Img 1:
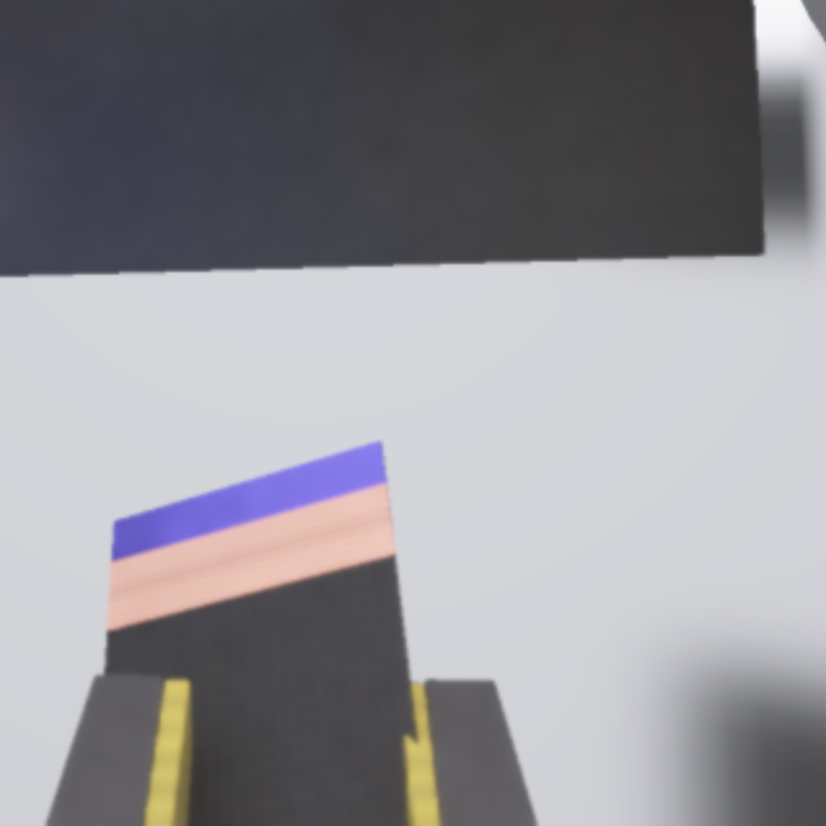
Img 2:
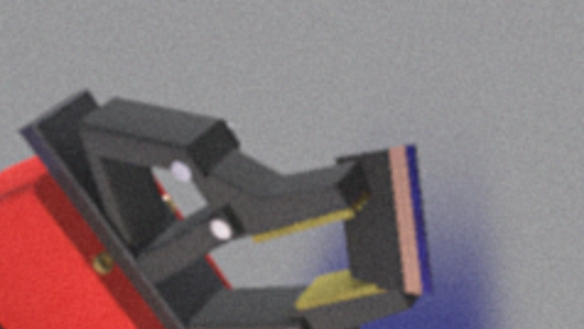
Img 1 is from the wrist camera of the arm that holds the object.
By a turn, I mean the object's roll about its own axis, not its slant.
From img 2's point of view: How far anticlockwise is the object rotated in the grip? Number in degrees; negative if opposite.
-28
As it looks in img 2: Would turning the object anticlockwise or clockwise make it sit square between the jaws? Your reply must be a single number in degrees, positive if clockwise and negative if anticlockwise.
-28
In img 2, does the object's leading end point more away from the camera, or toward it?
toward
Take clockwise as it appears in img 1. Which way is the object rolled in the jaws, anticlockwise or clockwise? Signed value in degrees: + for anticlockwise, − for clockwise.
28
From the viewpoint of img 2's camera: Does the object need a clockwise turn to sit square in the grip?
no
